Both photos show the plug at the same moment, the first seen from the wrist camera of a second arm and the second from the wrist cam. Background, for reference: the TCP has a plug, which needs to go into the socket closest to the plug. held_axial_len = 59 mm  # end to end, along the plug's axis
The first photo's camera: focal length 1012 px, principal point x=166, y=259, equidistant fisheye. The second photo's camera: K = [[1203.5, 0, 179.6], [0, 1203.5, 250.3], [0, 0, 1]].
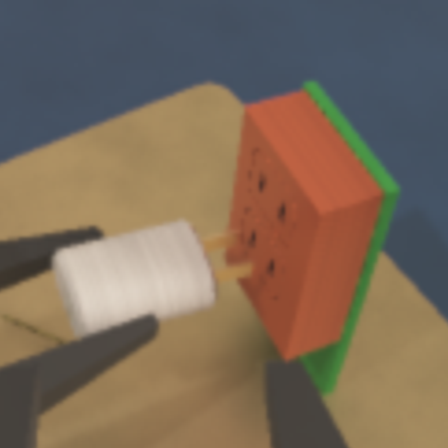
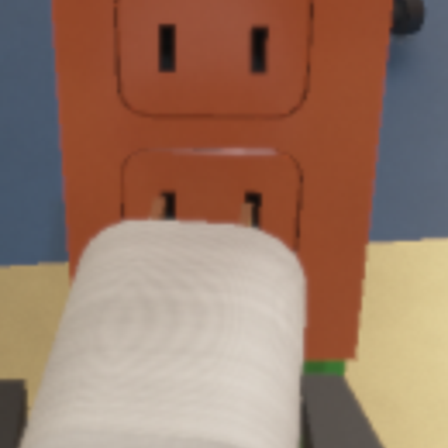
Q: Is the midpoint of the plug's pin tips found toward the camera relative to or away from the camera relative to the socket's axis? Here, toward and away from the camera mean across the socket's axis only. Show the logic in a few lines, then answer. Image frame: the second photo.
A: The second photo: leading end at x=203, y=218, socket at x=210, y=211
The first photo: leading end at x=245, y=251, socket at x=261, y=253
Let g be the gap along the axis, d the offset away from the second photo's camera, and s the offset to the right in the second photo
s ≈ -1.1 mm
In the second photo it looks 0.9 mm out along the axis: 0.54 g + 0.84 d = 0.9
In the first photo it looks 4.8 mm out along the axis: 0.93 g + 0.31 d - 0.2 s = 4.8
Solving: g = 5.8 mm, d = -2.7 mm
=> Toward

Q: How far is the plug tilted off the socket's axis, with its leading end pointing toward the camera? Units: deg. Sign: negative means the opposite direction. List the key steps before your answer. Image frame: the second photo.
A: If it were straight, the plug would be seen about 33° from end-on
It's seen about 33° from end-on
Its rear end leans 33 - 33 = 0°
=> 0

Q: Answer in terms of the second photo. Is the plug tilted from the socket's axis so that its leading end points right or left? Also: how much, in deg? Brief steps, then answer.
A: Leading end at x=203, y=218
30 mm back along its center line: x=179, y=346
If it were straight, that would be at x=198, y=348
The difference has a component of 18.8 px left
At about 7.99 px/mm, that's 18.8 / 7.99 = 2.4 mm
Its rear end leans asin(2.4 / 30) = 5° that way, so its leading end points right
=> Right, 5°
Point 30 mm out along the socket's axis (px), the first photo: x=176, y=282
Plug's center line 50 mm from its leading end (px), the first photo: x=93, y=289
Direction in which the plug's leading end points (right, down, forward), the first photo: [0.94, -0.23, 0.25]
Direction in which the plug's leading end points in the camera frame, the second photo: [0.11, -0.56, 0.82]
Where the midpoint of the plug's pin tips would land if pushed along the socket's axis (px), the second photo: x=203, y=197
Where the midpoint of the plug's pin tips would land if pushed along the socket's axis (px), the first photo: x=261, y=246

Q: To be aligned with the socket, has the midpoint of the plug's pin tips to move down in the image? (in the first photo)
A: Yes
